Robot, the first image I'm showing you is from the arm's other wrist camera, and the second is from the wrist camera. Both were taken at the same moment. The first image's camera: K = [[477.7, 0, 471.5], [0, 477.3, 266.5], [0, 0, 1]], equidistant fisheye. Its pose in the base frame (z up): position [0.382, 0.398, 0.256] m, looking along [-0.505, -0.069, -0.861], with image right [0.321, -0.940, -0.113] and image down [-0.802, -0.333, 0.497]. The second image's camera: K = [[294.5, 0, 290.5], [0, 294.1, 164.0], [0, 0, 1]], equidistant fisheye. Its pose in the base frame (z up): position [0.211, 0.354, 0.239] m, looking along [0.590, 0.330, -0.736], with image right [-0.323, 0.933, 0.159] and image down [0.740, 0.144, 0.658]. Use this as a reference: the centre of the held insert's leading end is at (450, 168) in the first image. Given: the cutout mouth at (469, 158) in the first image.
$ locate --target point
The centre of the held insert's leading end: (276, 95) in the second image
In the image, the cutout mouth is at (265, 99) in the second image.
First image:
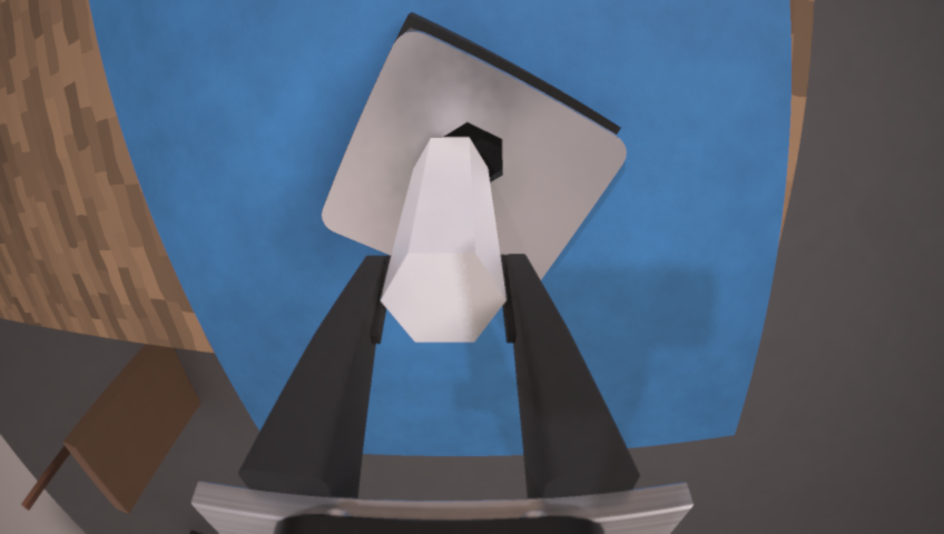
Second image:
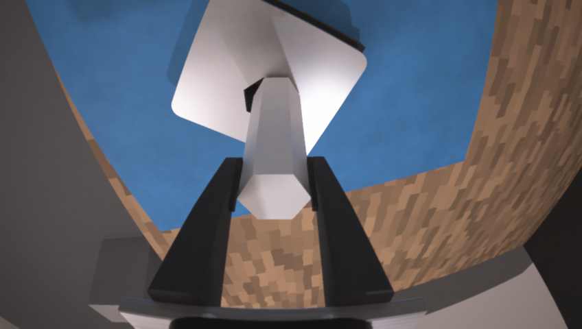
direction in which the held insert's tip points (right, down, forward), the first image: [-0.02, -0.53, 0.85]
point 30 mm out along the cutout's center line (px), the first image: (470, 184)
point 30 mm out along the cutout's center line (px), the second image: (263, 118)
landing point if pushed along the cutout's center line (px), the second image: (276, 94)
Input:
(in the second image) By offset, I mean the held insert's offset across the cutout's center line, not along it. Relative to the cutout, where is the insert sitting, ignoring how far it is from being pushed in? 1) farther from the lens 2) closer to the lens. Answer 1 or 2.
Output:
2
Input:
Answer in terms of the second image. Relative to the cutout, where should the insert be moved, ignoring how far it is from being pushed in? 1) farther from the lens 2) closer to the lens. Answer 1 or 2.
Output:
1
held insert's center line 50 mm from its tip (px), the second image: (275, 132)
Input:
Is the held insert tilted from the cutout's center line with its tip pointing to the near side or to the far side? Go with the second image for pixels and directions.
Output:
near side
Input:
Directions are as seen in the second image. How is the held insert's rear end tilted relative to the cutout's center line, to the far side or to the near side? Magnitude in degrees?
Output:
far side, 2°
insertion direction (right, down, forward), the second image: [-0.02, -0.61, 0.79]
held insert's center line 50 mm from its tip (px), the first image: (447, 213)
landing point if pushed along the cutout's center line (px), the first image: (450, 166)
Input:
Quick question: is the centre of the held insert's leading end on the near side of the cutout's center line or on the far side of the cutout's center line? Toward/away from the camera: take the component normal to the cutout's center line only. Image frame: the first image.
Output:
far side
